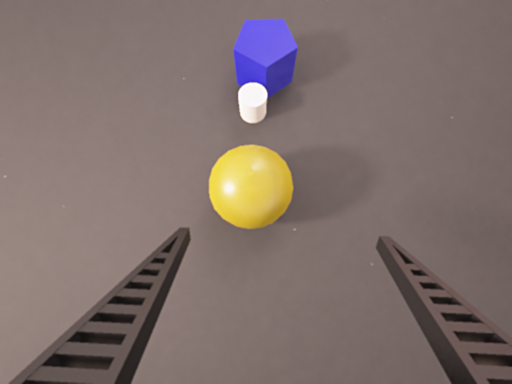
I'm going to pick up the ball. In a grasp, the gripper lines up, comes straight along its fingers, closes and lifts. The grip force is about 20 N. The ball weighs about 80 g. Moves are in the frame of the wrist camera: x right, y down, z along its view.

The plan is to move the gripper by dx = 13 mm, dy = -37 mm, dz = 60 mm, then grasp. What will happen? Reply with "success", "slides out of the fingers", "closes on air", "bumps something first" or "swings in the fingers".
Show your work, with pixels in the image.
Open fingertips: (231, 165) and (352, 170)
Their height above the table: 52 mm
Way in: a finger hits the ball at (228, 178).
Answer: bumps something first
